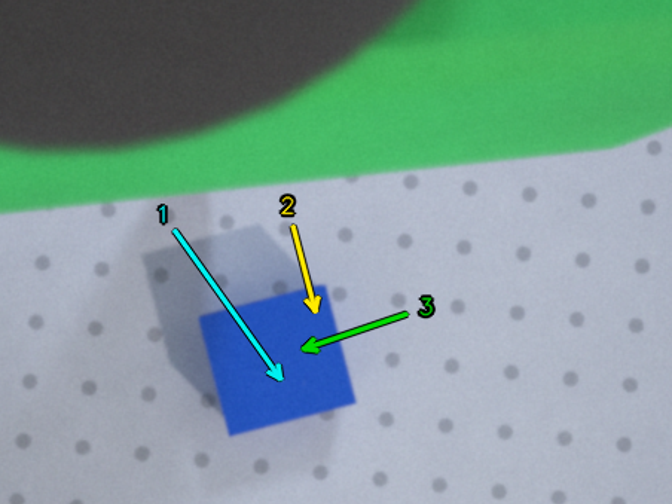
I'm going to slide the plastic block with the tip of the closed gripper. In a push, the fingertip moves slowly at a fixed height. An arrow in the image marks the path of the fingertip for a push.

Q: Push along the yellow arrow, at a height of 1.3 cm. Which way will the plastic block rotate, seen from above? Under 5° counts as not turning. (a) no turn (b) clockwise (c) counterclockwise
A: b
